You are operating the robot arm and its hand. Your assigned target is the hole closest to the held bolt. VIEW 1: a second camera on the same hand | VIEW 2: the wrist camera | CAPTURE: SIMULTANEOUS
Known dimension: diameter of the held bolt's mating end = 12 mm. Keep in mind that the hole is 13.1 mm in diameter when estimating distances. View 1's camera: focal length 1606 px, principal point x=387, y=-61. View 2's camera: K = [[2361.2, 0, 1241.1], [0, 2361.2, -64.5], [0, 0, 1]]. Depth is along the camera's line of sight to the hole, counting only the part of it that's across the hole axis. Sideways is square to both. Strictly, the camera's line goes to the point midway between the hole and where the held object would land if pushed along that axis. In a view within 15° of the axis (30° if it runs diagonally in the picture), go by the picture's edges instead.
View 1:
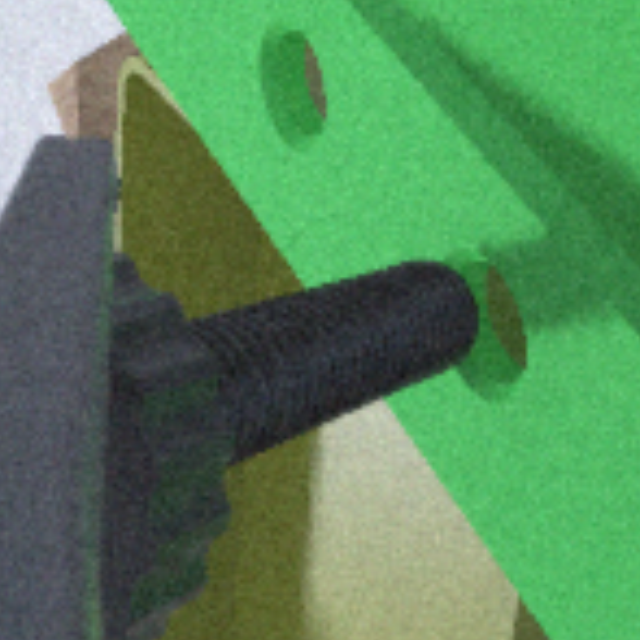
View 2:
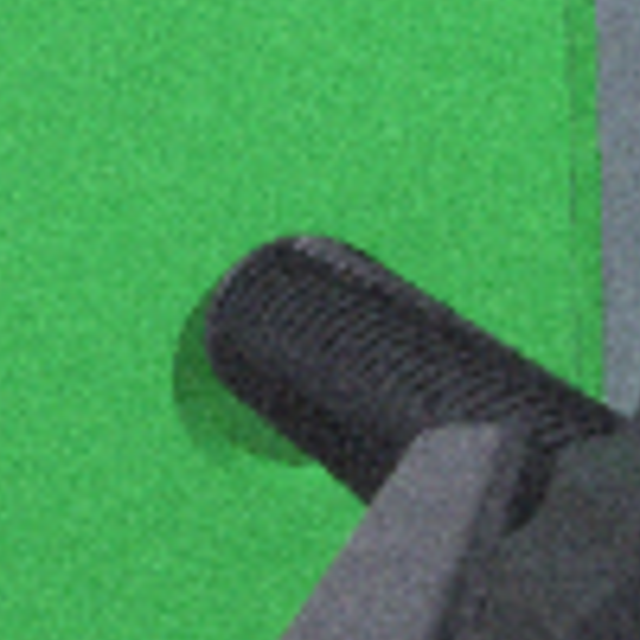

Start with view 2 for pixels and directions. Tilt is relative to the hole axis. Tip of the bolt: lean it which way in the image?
Right
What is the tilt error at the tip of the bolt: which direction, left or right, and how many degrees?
Left, 28°
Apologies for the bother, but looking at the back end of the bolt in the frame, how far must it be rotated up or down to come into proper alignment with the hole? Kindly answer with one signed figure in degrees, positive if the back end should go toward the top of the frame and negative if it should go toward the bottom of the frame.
+17°
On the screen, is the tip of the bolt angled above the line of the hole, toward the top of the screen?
Yes
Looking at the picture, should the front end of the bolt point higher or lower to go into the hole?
lower
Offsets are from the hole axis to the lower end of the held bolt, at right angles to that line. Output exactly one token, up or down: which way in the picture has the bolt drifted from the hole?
up
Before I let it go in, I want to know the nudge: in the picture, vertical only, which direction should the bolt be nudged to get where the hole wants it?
Down
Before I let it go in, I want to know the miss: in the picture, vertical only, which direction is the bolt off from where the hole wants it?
Up
